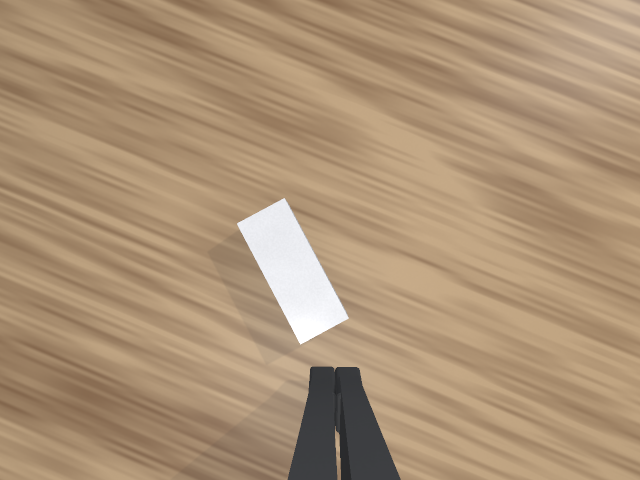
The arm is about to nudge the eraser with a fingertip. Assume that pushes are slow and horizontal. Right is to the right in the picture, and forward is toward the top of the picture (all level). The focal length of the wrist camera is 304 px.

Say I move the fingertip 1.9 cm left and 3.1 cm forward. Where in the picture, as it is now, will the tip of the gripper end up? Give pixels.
[286, 305]

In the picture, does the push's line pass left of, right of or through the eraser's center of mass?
Left of it

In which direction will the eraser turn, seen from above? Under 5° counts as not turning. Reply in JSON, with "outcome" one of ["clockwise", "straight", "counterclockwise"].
{"outcome": "clockwise"}
